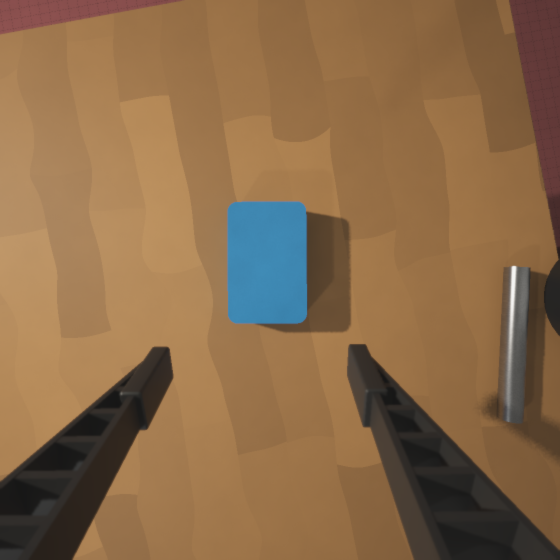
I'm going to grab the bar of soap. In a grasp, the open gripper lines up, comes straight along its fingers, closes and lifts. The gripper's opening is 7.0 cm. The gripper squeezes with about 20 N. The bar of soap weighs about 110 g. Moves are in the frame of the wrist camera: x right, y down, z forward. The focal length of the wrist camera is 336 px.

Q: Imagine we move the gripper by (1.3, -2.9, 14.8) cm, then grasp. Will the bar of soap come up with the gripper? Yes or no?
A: No

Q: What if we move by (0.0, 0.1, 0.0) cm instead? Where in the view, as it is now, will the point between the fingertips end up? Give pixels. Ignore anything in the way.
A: (259, 363)

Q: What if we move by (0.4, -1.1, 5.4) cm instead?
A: (271, 317)

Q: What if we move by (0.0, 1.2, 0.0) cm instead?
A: (259, 390)

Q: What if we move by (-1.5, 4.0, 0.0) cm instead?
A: (222, 461)

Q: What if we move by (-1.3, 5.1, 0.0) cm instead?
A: (225, 489)

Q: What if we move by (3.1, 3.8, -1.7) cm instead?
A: (344, 482)

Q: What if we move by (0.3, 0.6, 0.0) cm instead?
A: (265, 377)
